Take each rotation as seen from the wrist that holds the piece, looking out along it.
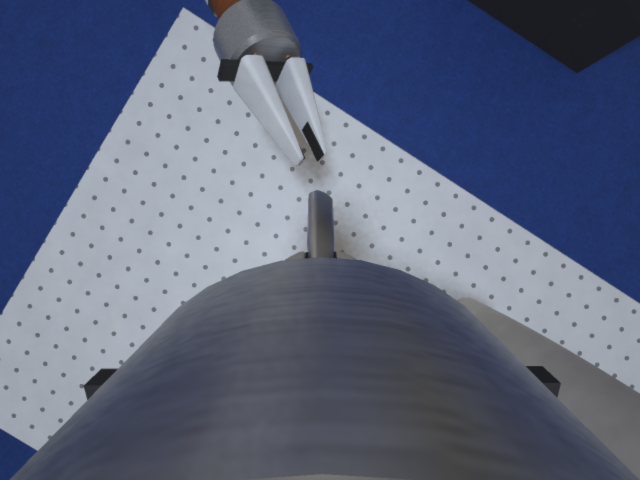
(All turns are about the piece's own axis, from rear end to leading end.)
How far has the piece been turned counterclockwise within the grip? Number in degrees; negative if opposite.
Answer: -29
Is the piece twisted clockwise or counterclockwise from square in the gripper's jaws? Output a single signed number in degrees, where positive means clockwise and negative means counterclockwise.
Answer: 29
